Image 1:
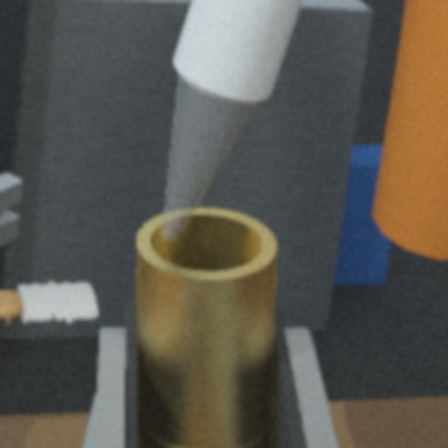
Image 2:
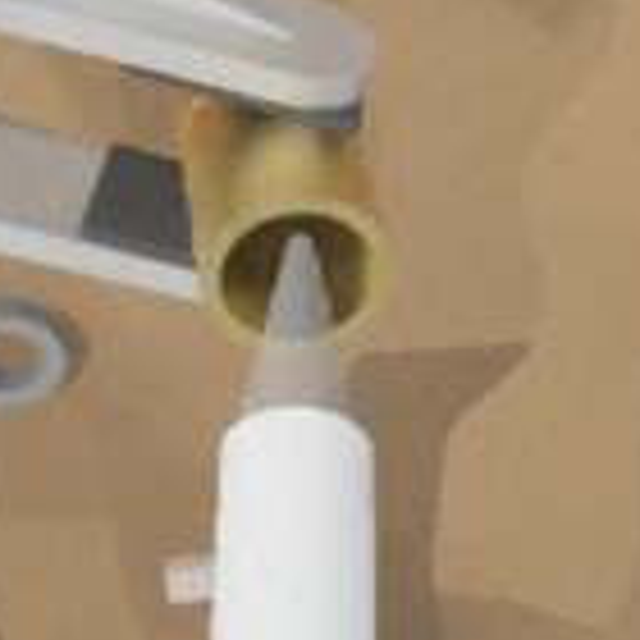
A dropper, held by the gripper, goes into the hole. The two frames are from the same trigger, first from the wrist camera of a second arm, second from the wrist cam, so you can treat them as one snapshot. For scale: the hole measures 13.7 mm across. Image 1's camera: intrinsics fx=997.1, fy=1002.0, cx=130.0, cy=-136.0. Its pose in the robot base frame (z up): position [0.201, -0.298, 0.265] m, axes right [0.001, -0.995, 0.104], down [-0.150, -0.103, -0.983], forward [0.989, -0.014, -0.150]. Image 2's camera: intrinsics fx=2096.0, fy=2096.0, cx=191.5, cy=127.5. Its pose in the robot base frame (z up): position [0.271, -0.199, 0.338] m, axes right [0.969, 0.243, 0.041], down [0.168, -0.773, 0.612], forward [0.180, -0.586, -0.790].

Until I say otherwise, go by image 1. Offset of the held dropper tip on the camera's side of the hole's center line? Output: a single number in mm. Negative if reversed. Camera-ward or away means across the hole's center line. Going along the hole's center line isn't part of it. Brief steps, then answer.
Image 1: tip at x=169, y=235, hole at x=206, y=241
Image 2: tip at x=301, y=242, hole at x=297, y=277
Let g be the gap along the axis, d the offset away from image 1's camera, and s the offset to the right in image 1
s ≈ -4.4 mm
In image 1 it looks 0.5 mm out along the axis: 0.88 g + 0.48 d + 0.01 s = 0.5
In image 2 it looks 0.9 mm across the axis (right is positive): 0.88 d - 0.47 s = 0.9
Solving: g = 1.3 mm, d = -1.3 mm
Answer: 1.3

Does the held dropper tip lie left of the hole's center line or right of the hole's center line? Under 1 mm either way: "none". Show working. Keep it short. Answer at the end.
Tip at x=169, y=235, hole at x=206, y=241
Gap along the axis ≈ 1.3 mm
Pushed straight in, it lands at x=169, y=245
Its miss has a component of 36.5 px left
Scale that way ≈ 8.28 px/mm
Offset = 36.5 / 8.28 = 4.4 mm
Answer: left

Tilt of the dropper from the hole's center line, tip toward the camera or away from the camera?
away

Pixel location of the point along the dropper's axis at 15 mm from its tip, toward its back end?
x=206, y=124

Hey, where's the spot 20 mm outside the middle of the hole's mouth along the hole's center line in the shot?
x=207, y=82

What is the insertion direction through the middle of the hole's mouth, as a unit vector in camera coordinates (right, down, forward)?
[0.00, 0.99, 0.14]

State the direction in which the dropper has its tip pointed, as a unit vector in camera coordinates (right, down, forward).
[-0.28, 0.94, 0.19]

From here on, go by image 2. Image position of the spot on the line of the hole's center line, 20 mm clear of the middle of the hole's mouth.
x=328, y=427

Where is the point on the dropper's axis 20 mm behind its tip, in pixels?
x=297, y=438

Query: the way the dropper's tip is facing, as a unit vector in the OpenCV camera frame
[0.05, -0.73, 0.68]

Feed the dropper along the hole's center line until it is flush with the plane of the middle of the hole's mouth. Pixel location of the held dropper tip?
x=299, y=233

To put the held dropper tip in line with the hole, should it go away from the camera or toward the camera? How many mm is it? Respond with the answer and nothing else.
4.5 mm away
